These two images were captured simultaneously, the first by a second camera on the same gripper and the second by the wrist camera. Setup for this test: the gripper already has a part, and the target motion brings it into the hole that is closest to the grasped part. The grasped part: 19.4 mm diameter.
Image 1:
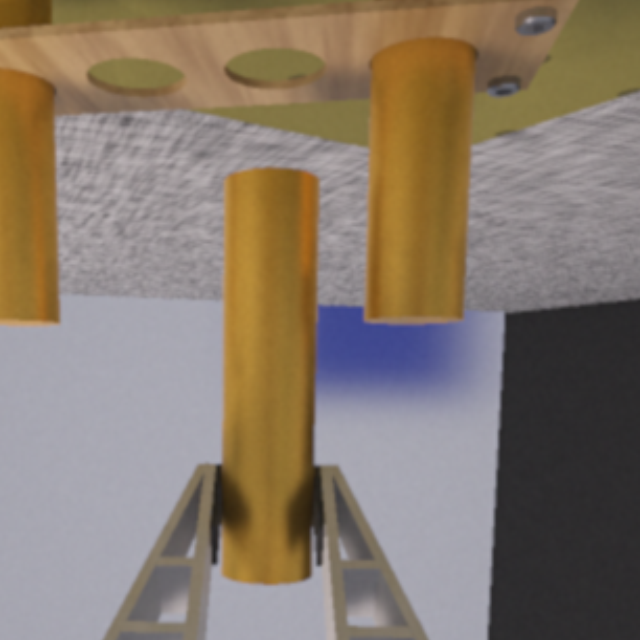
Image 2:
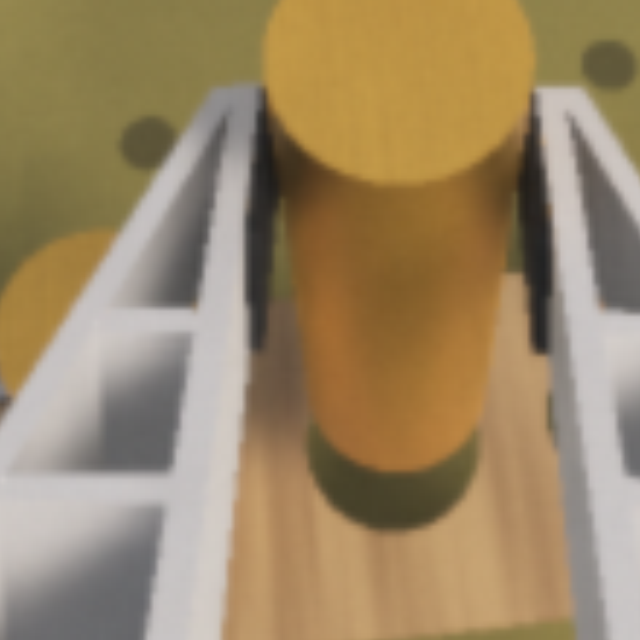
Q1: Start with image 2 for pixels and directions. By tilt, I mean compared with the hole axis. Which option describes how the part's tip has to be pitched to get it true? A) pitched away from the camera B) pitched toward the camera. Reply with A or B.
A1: B
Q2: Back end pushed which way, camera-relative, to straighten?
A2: Away from the camera.
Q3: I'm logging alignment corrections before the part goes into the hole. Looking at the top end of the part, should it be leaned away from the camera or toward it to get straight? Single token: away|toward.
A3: away
